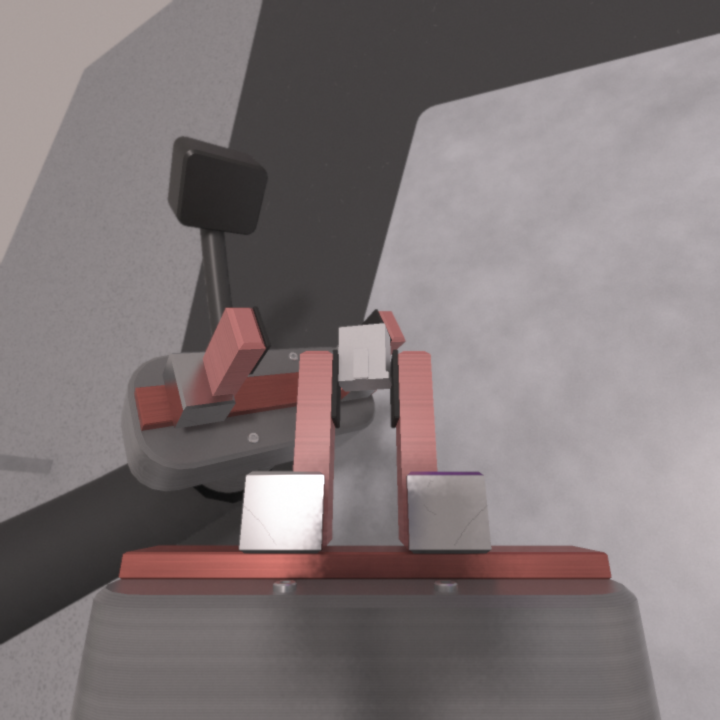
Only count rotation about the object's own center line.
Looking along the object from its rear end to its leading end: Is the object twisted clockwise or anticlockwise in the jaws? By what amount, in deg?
12° anticlockwise
